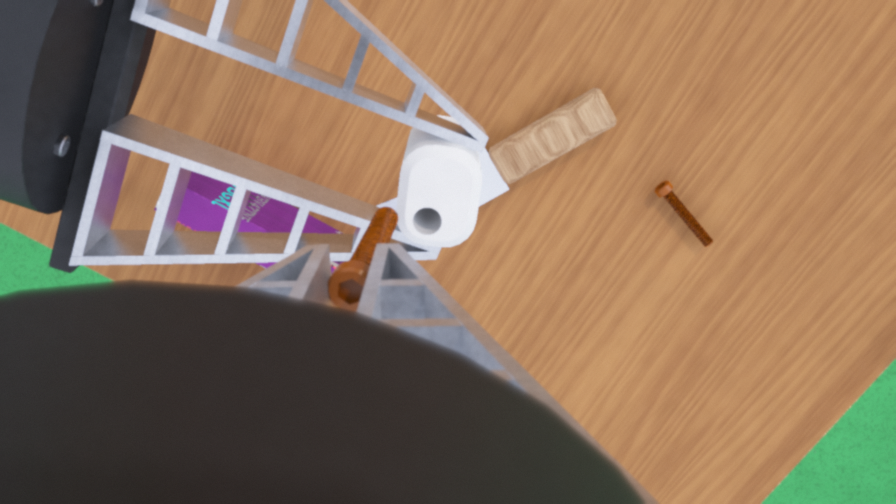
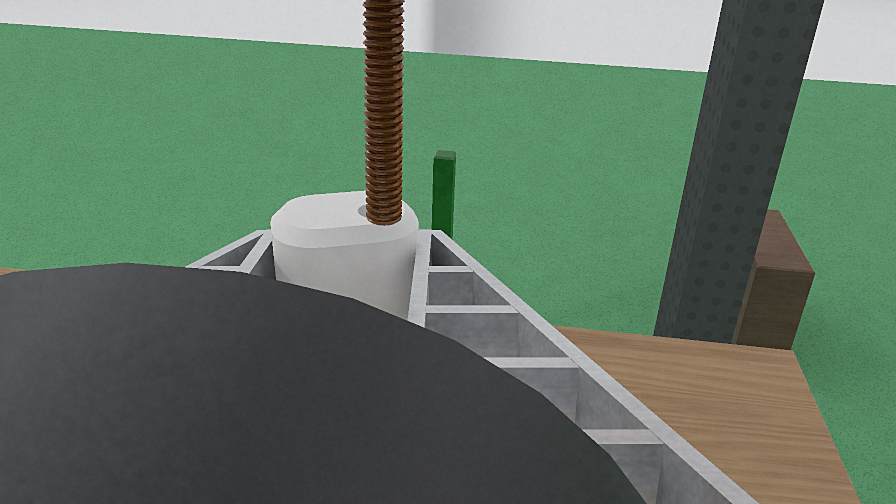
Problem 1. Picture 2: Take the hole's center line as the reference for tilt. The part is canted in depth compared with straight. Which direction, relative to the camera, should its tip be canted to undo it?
Toward the camera
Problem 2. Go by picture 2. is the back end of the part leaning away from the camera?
no
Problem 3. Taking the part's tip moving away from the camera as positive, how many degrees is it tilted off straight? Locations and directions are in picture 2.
4°
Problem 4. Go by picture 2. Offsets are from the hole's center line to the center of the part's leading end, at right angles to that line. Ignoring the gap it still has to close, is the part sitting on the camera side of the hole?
Yes
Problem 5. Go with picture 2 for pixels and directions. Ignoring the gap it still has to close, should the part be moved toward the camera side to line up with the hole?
No
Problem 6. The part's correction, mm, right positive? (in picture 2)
-1 mm
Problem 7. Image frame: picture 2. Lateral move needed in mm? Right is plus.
-1 mm
